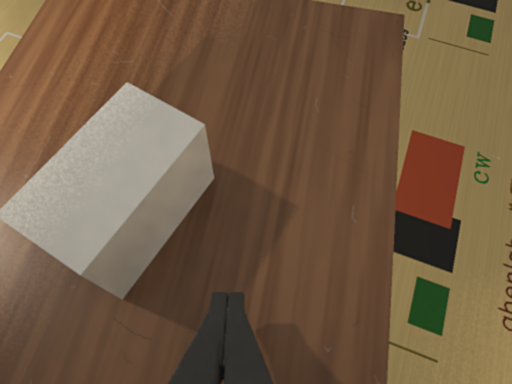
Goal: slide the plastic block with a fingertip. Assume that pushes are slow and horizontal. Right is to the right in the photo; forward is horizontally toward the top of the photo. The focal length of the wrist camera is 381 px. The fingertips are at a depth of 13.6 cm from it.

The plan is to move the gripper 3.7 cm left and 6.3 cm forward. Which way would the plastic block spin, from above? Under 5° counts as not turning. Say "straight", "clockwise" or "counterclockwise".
counterclockwise
